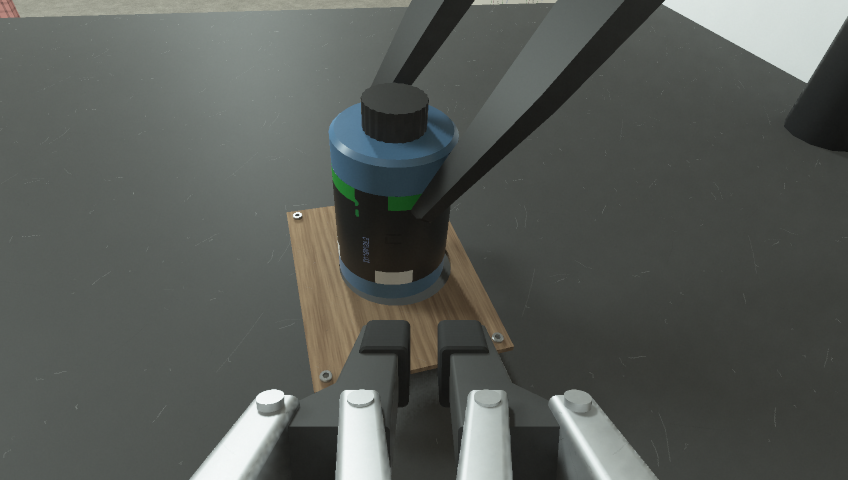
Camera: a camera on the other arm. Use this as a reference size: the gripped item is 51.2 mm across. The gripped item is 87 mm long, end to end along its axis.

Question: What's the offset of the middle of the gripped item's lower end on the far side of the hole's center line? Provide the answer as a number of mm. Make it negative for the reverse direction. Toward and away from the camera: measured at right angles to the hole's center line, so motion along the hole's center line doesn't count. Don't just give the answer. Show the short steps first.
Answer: Lower end at (391, 261), hole at (395, 262)
Gap along the axis ≈ 1.6 mm
Pushed straight in, it lands at (391, 263)
Its miss has a component of 1.5 px nearer to the camera
Scale that way ≈ 1.43 px/mm
Offset = 1.5 / 1.43 = 1.0 mm
So: -1.0
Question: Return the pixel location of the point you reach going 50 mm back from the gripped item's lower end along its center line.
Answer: (393, 179)
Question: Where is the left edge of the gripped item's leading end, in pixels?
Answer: (344, 260)
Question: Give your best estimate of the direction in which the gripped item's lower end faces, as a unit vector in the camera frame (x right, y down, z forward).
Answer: [-0.06, 0.74, 0.68]
